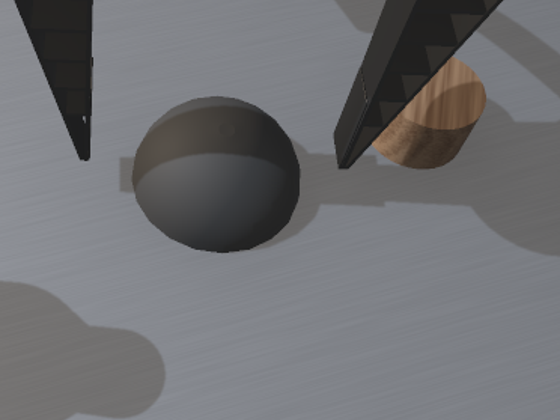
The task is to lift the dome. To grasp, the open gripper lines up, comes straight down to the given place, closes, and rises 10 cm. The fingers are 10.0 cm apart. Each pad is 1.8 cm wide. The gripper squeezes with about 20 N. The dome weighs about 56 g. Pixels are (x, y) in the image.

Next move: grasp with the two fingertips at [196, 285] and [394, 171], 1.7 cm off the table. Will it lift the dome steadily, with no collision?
No.
